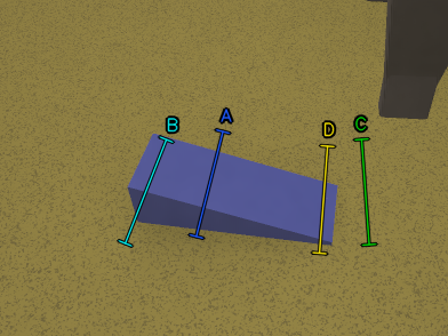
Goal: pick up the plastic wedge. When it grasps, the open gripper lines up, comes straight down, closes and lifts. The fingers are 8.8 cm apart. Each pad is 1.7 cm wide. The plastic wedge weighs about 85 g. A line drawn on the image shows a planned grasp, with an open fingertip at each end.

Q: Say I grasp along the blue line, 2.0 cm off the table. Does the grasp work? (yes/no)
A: yes
